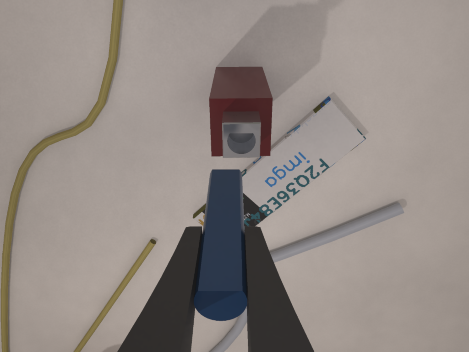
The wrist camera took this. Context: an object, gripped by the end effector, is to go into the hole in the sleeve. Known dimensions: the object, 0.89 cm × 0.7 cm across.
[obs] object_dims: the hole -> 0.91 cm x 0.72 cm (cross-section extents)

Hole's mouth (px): [241, 141]
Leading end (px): [225, 177]
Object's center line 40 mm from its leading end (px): [221, 284]
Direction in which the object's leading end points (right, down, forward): [0.00, -0.47, 0.88]
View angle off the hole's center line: 22°
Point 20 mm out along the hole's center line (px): [242, 169]
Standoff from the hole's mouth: 21 mm
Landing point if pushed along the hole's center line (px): [227, 147]

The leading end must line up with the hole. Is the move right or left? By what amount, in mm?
Right, 5 mm

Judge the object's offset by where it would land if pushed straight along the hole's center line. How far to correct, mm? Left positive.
-5 mm

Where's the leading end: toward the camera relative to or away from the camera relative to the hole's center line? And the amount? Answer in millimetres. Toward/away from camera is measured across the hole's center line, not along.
Away, 2 mm

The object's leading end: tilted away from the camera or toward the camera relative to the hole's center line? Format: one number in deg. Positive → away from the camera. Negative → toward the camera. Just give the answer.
0

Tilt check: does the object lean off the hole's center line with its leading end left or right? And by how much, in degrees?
0°
